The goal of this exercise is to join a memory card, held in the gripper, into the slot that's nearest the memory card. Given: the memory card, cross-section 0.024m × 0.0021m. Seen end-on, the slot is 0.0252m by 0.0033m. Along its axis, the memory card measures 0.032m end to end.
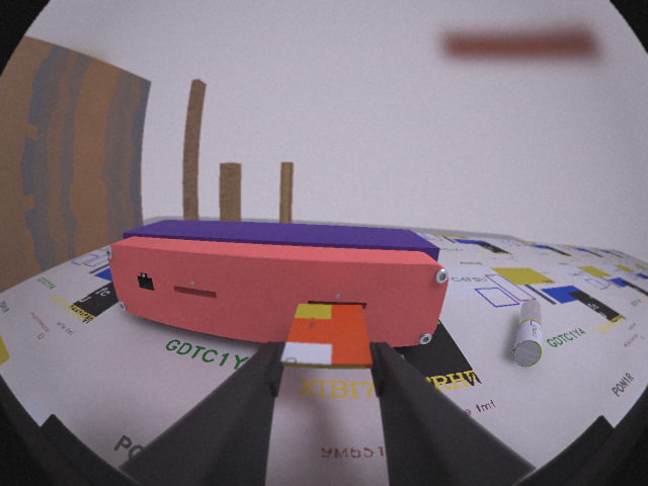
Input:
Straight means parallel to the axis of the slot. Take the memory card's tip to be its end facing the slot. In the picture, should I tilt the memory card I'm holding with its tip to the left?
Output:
Yes

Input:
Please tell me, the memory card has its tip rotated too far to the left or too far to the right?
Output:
Too far to the right.

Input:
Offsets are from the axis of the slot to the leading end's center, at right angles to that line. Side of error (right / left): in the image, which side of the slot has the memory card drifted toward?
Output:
Left

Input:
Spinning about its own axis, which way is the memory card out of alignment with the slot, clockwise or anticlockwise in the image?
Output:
It's out anticlockwise.

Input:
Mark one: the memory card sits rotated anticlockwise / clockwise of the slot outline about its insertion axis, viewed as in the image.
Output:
anticlockwise

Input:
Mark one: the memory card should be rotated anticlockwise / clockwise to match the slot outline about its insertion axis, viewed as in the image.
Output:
clockwise

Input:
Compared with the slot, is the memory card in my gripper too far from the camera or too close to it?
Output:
It's too close to the camera.

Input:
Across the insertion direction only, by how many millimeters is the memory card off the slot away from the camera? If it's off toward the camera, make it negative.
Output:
-5 mm

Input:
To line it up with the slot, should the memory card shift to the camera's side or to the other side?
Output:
the other side
